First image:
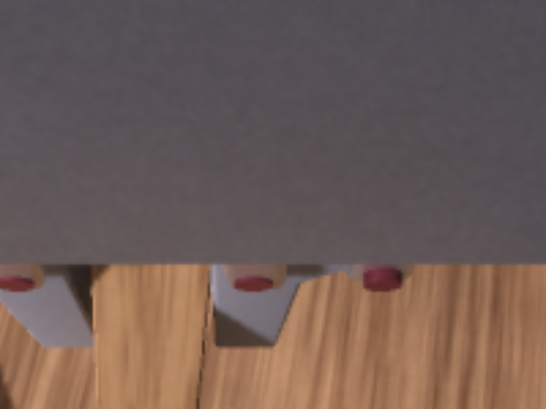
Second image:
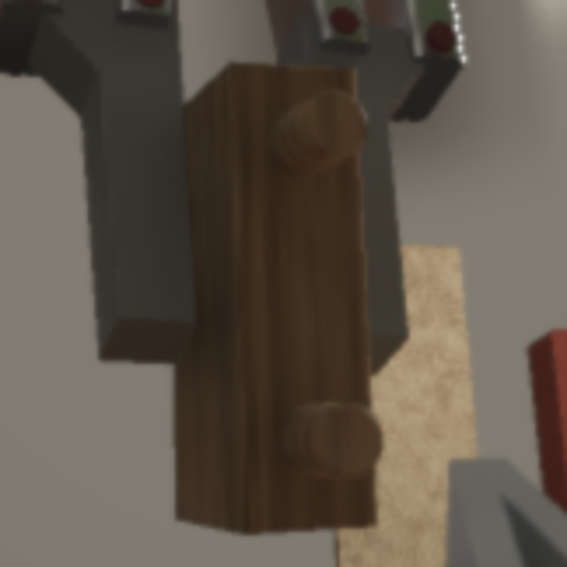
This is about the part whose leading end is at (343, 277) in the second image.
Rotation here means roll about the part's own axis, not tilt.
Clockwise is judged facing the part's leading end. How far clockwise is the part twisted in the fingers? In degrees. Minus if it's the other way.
-4
